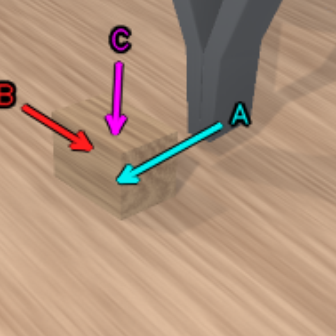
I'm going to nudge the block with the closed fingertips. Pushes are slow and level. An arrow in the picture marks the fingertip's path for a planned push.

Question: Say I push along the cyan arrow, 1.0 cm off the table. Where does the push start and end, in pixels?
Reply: From (219, 125) to (120, 180)

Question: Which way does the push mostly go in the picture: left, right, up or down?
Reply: left

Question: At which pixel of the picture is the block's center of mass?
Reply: (114, 154)

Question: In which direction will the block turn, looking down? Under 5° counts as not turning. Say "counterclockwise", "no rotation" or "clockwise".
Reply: clockwise
